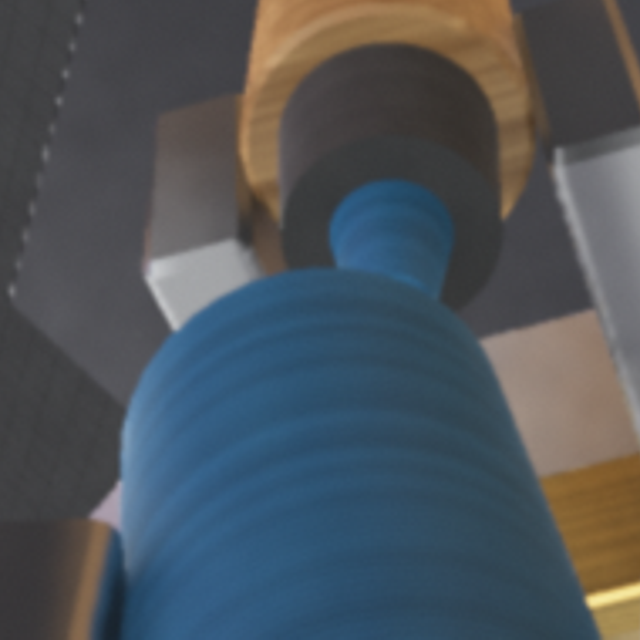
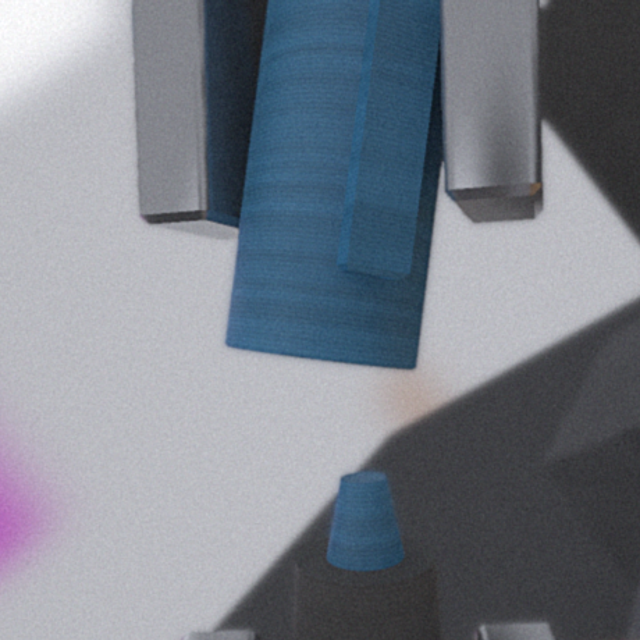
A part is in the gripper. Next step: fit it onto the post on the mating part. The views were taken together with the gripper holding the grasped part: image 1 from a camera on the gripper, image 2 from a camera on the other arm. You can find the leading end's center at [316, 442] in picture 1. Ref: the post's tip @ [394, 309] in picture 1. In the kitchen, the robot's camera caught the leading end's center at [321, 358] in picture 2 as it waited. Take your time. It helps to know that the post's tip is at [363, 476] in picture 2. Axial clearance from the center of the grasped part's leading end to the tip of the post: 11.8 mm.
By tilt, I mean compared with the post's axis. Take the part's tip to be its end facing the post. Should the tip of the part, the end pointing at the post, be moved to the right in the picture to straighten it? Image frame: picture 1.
Yes

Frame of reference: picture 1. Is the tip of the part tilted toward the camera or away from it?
away

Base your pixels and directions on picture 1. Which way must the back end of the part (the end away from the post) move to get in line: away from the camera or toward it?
Away from the camera
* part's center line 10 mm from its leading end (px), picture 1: [339, 574]
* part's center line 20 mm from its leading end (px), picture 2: [345, 162]
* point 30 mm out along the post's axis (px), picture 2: [354, 171]
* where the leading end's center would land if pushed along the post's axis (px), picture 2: [324, 474]
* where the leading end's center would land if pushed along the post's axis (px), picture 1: [321, 305]
